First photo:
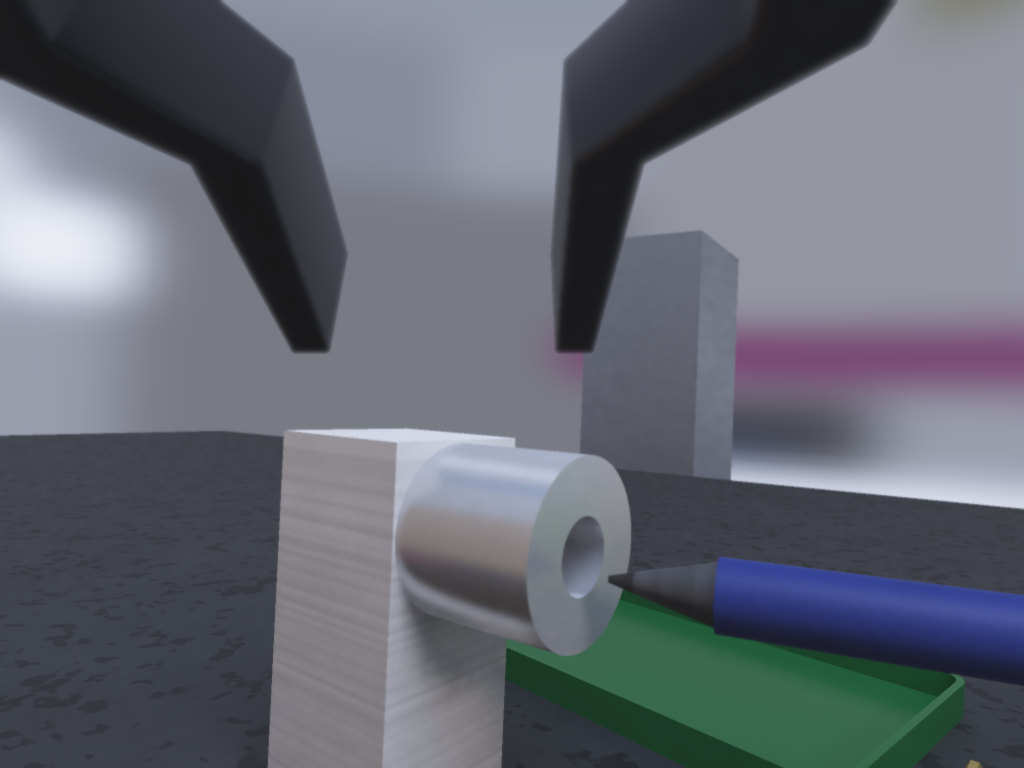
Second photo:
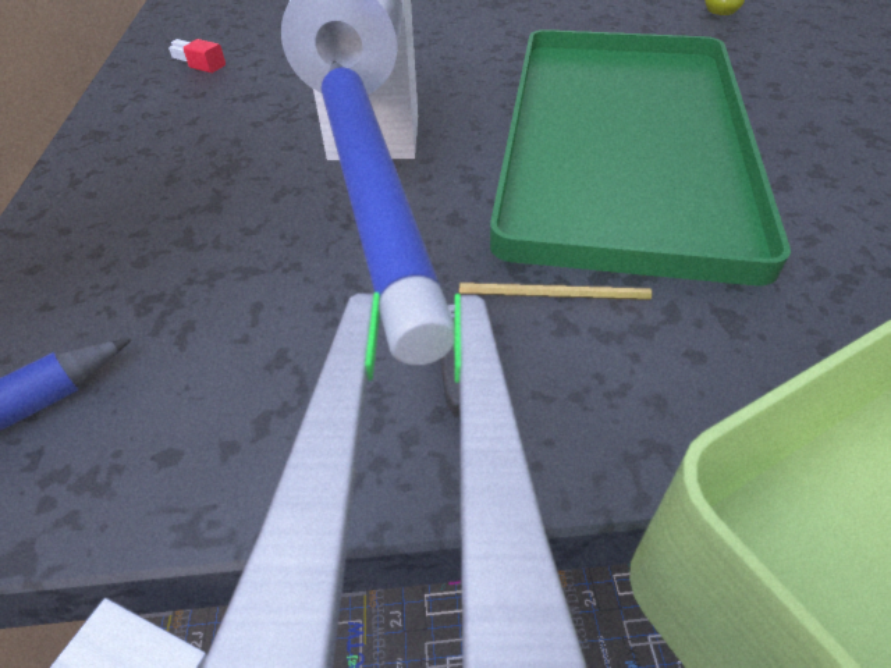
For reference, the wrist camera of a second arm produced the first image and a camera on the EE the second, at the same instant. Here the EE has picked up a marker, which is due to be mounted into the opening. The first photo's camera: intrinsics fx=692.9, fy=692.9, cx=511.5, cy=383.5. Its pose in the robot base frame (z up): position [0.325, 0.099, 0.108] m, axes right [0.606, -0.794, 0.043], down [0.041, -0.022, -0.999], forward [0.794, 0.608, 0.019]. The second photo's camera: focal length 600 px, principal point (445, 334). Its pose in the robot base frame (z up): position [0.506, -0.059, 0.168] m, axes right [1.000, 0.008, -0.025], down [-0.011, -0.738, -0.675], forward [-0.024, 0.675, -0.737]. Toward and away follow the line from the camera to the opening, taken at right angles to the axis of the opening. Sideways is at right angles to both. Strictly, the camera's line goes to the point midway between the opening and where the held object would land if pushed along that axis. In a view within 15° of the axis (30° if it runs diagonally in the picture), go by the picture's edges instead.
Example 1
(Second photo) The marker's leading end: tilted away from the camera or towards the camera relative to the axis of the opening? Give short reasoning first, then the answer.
Leading end at (334, 62)
50 mm back along its center line: (354, 125)
If it were straight, that would be at (313, 128)
The difference has a component of 14.7 px towards the camera
At about 2.72 px/mm, that's 14.7 / 2.72 = 5.4 mm
Its back end leans asin(5.4 / 50) = 6° that way, so its leading end points away from the camera
=> Away

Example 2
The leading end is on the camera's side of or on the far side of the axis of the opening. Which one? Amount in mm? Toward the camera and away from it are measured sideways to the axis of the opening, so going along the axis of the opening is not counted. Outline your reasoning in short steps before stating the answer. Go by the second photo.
The second photo: leading end at (334, 62), opening at (338, 45)
The first photo: leading end at (608, 579), opening at (583, 556)
Let g be the gap along the axis, d the offset away from the second photo's camera, and s the offset to the right in the second photo
s ≈ 0.2 mm
In the second photo it looks 6.3 mm out along the axis: 0.4 g + 0.92 d = 6.3
In the first photo it looks 6.1 mm out along the axis: 0.87 g - 0.1 d + 0.49 s = 6.1
Solving: g = 7.3 mm, d = 3.7 mm
=> Far side, 3.7 mm

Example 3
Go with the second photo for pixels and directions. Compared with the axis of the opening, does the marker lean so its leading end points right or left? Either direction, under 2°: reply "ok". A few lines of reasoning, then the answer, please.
Leading end at (334, 62)
50 mm back along its center line: (354, 125)
If it were straight, that would be at (313, 128)
The difference has a component of 37.9 px right
At about 3.17 px/mm, that's 37.9 / 3.17 = 12.0 mm
Its back end leans asin(12.0 / 50) = 14° that way, so its leading end points left
=> Left
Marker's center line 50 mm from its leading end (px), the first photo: (865, 616)
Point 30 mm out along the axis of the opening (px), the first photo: (712, 582)
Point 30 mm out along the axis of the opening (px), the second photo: (328, 80)
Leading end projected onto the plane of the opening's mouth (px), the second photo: (336, 54)
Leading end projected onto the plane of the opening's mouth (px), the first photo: (579, 572)
